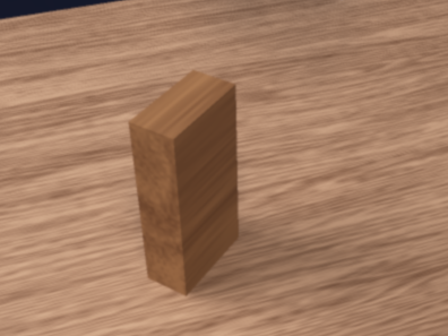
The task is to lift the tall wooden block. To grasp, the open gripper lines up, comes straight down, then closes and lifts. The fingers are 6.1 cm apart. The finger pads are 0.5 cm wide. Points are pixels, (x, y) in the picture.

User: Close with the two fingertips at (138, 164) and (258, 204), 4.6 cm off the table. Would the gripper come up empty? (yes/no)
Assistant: no
